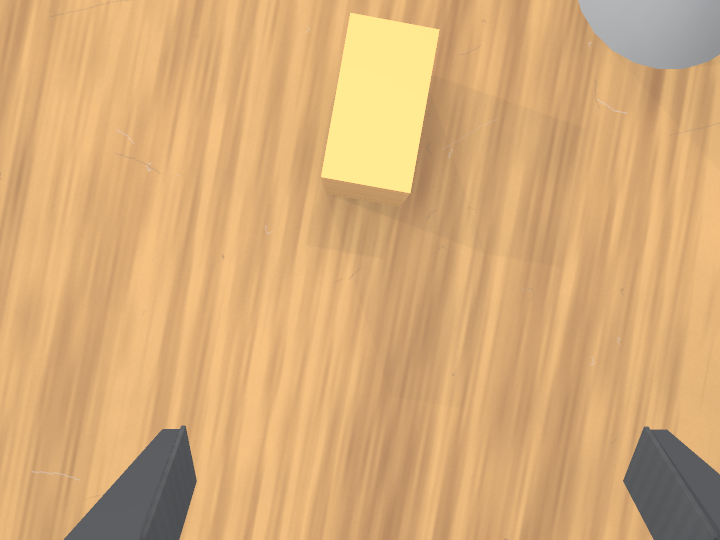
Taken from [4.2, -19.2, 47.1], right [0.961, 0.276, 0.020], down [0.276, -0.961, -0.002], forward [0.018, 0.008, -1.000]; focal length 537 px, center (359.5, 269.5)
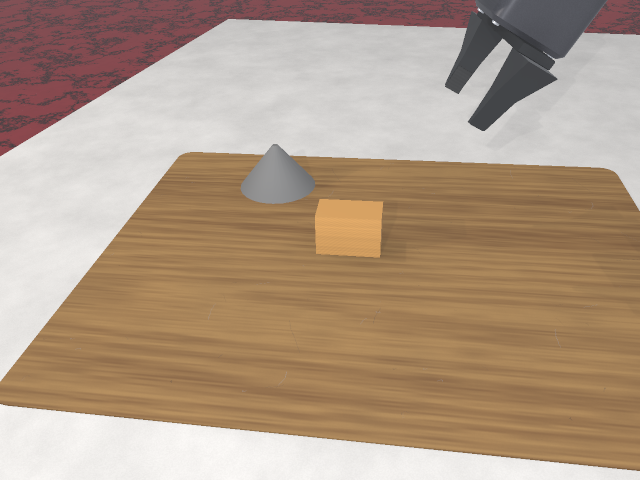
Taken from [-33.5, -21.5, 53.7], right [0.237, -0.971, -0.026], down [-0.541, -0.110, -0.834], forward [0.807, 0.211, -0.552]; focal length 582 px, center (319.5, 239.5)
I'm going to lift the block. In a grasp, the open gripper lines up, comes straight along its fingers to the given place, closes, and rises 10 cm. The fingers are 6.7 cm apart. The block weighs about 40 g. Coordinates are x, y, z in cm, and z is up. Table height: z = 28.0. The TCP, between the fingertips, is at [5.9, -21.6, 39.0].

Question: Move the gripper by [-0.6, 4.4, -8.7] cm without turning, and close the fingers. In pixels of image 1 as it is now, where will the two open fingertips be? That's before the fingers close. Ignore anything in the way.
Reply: [295, 218] and [508, 220]

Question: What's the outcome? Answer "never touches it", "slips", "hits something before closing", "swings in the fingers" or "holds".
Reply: never touches it

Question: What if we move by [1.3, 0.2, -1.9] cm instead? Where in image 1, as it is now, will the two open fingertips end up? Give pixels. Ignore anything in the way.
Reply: [291, 429] and [647, 429]

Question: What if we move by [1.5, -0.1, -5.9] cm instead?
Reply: [311, 396] and [566, 396]
